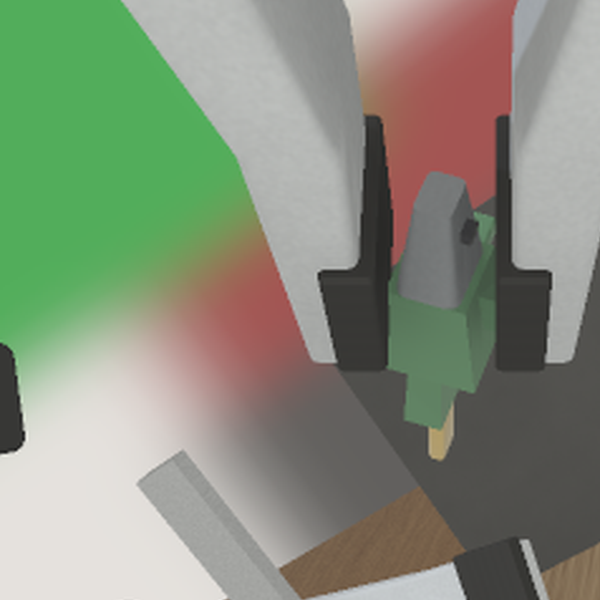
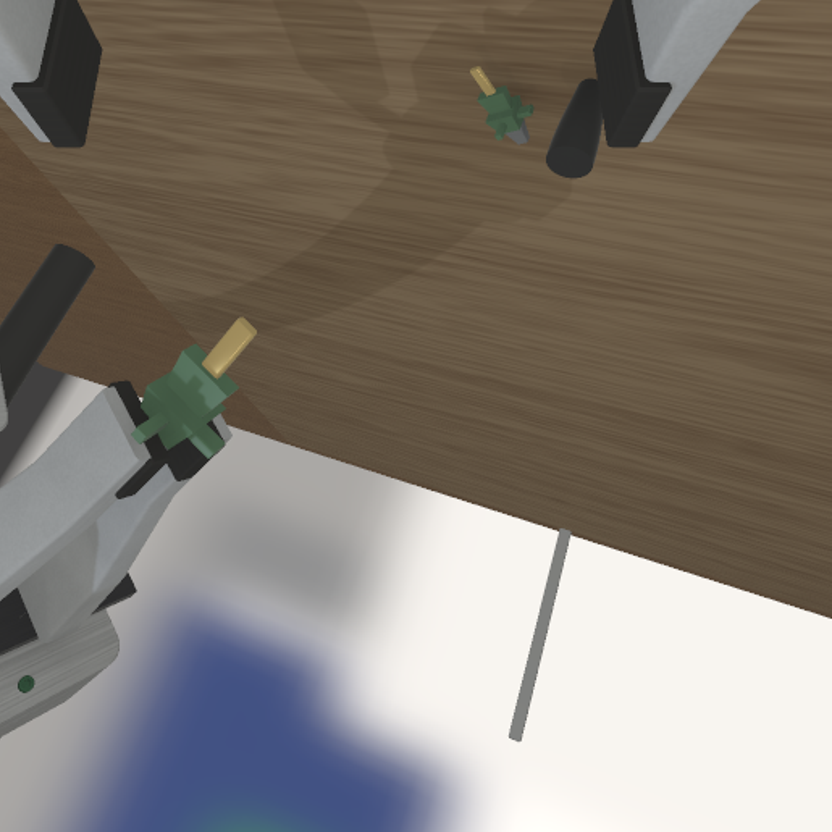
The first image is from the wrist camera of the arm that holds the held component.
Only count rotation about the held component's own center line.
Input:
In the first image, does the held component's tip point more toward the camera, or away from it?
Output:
away
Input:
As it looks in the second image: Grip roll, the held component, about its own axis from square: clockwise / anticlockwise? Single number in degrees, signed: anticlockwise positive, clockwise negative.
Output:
18
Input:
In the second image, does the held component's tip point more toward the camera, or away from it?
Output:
toward
